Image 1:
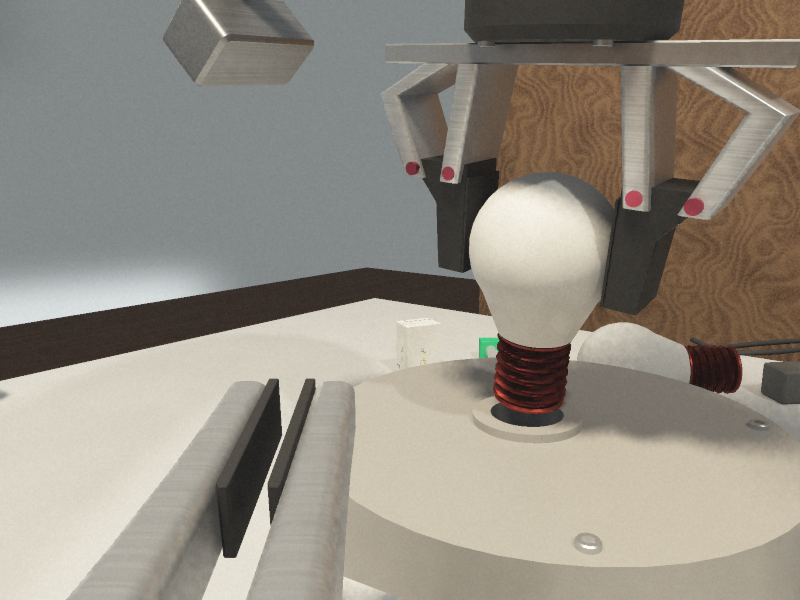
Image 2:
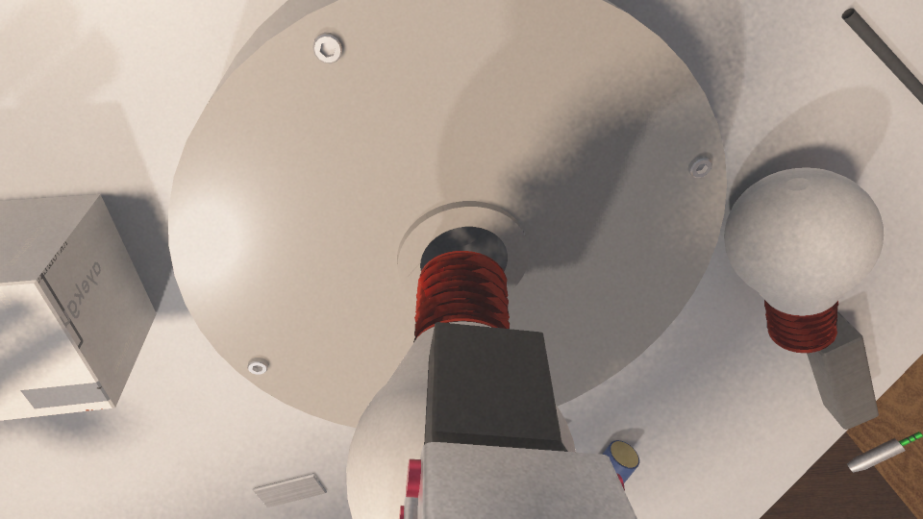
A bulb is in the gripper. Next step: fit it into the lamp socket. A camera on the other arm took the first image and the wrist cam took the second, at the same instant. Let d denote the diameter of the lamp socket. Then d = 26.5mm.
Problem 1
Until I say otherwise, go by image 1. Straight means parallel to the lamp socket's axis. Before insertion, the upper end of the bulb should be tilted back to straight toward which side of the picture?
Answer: Left
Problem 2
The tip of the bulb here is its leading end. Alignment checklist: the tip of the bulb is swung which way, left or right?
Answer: left
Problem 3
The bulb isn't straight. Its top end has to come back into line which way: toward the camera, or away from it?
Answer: away
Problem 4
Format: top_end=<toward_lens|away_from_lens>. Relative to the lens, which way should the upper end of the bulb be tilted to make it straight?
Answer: top_end=away_from_lens
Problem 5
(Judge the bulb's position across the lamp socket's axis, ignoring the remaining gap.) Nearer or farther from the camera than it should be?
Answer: nearer
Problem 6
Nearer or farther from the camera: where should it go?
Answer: farther
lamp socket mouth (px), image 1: (526, 412)
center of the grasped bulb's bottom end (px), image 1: (528, 396)
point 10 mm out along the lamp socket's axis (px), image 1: (527, 386)
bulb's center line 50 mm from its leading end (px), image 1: (542, 265)
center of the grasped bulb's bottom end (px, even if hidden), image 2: (462, 280)
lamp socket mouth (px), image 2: (464, 263)
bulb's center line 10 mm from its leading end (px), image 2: (462, 306)
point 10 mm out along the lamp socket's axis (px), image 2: (469, 284)
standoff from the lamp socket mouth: 6.8 mm
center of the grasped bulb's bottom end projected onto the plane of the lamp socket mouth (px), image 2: (459, 265)
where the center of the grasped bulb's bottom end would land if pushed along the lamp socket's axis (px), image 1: (527, 414)
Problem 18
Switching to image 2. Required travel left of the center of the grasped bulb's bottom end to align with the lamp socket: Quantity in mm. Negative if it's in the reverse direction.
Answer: -1.7
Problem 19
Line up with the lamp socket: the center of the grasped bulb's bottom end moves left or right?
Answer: right
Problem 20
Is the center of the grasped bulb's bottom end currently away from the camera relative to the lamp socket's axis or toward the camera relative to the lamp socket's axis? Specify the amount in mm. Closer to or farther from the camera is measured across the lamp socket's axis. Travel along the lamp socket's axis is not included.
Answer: away, 0.5 mm
